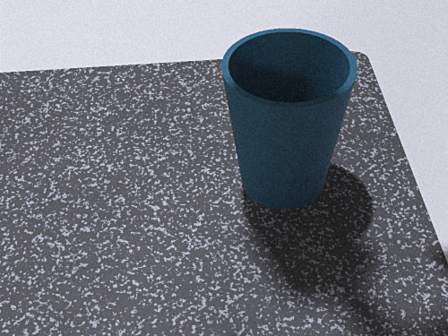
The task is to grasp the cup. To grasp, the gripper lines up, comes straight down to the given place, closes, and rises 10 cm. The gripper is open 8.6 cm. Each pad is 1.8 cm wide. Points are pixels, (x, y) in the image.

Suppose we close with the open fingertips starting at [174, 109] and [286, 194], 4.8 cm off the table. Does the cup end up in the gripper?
No
